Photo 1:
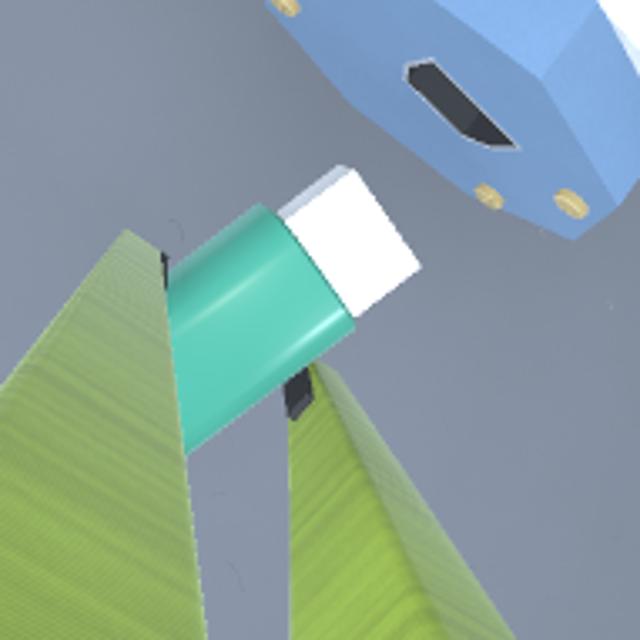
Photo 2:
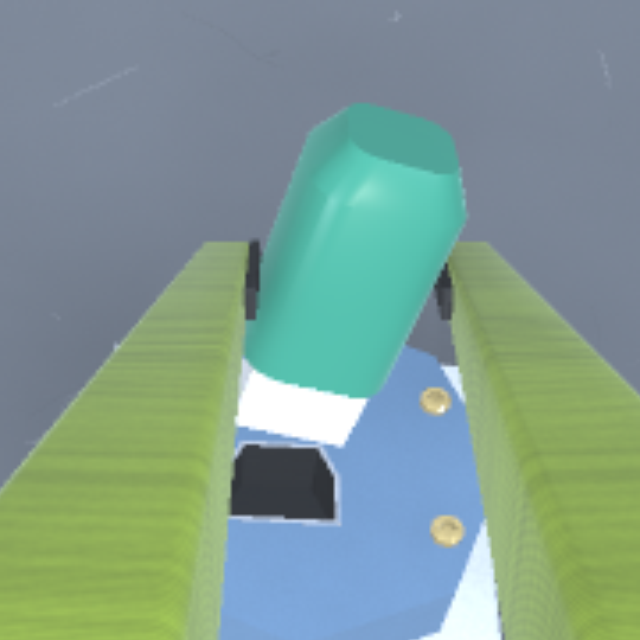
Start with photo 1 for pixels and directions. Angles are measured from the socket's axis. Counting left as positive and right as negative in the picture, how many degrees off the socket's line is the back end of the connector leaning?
14°

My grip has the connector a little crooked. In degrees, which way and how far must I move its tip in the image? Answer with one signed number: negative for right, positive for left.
14°

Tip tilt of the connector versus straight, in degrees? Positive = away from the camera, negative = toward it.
-3°

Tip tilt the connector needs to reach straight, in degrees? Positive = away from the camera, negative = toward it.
+3°

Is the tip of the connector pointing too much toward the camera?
Yes
